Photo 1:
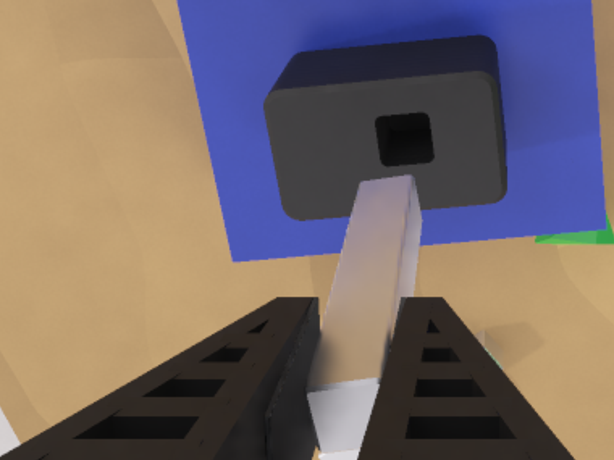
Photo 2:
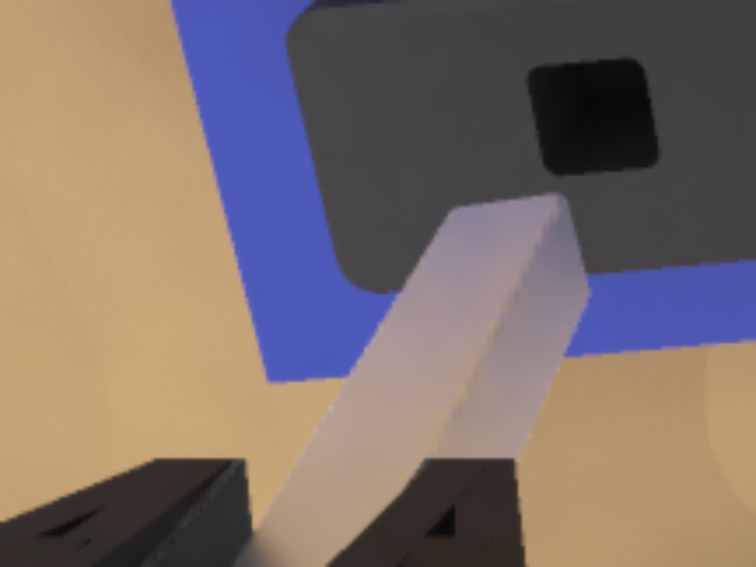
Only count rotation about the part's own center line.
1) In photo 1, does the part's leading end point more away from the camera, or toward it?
Away
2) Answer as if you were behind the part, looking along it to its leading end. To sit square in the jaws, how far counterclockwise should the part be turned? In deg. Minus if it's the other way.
-8
